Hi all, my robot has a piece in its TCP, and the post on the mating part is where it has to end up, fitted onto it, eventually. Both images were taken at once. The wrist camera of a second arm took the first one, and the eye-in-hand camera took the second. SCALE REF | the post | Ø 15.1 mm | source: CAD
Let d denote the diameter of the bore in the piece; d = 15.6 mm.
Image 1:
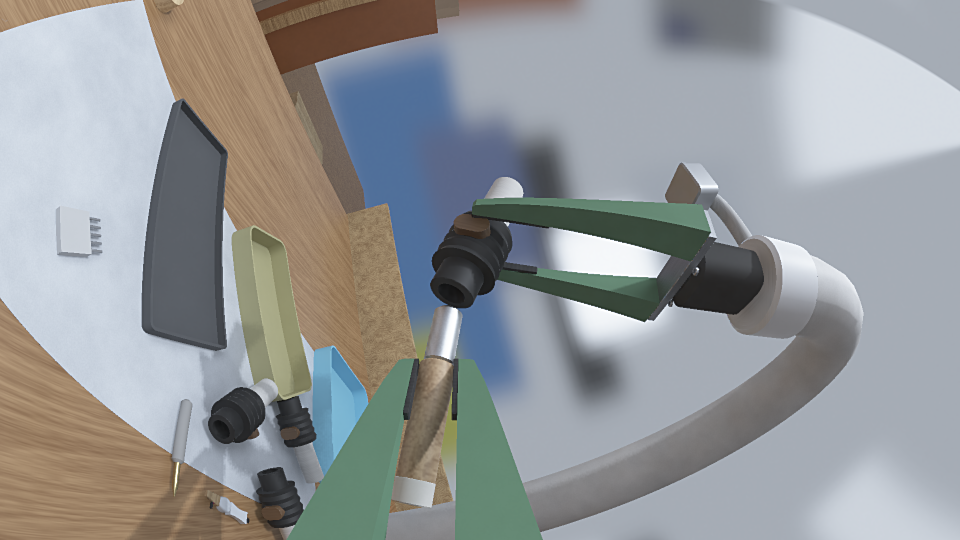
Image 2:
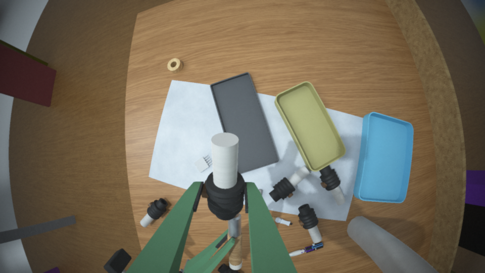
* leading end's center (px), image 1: [451, 293]
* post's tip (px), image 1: [449, 310]
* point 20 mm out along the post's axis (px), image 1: [455, 280]
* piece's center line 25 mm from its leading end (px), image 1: [469, 260]
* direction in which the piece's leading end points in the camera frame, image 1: [-0.36, 0.72, -0.60]
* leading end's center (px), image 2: [225, 211]
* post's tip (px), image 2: [234, 214]
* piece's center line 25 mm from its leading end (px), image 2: [225, 196]
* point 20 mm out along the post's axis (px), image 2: [234, 200]
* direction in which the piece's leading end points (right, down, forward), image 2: [-0.05, 0.86, 0.51]
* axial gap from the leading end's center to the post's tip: 4.9 mm
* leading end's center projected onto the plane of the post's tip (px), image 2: [225, 214]
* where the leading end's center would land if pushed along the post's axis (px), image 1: [449, 301]
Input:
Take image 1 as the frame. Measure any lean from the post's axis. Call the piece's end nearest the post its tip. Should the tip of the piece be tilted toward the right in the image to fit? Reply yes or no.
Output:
yes
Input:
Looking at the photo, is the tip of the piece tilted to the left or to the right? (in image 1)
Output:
To the left.
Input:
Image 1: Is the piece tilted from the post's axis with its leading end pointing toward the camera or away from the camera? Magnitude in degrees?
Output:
0°
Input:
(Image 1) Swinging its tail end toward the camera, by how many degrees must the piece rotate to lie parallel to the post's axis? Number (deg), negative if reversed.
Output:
0
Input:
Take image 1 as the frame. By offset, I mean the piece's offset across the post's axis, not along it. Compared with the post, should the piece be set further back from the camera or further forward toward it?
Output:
Further back
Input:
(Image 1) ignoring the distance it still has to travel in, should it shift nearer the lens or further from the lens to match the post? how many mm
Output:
further from the lens, 9.2 mm
